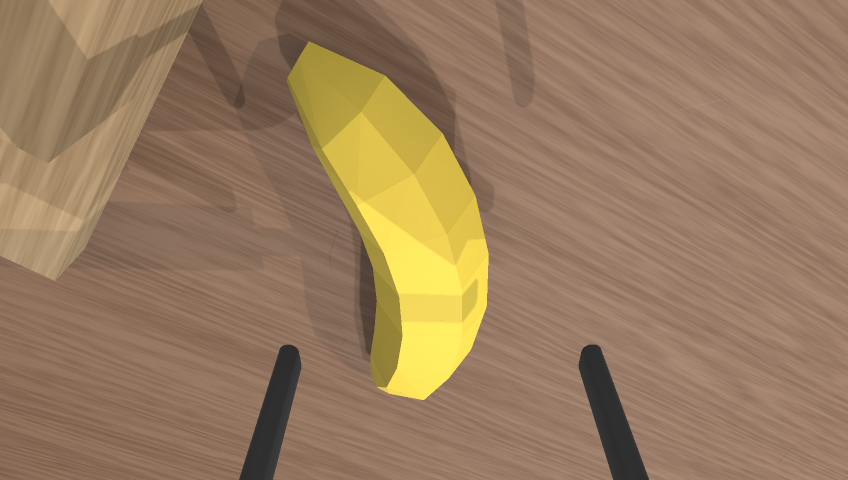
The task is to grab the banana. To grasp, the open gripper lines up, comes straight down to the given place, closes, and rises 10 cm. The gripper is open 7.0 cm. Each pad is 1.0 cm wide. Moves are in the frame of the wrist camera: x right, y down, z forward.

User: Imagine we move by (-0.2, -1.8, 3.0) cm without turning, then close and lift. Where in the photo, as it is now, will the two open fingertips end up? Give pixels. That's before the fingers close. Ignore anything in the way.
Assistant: (316, 277) and (544, 276)

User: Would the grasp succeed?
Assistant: Yes

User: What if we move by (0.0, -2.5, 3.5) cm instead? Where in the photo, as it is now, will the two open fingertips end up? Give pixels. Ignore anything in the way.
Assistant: (326, 253) and (547, 252)

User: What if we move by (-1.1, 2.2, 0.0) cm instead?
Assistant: (257, 440) and (534, 440)

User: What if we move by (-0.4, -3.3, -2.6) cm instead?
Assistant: (252, 219) and (594, 218)

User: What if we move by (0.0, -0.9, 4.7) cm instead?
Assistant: (332, 300) and (539, 299)

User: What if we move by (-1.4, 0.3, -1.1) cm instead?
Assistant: (229, 376) and (530, 376)

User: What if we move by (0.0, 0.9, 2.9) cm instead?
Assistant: (322, 363) and (551, 363)

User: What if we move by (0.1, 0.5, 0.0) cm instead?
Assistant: (307, 376) and (584, 376)
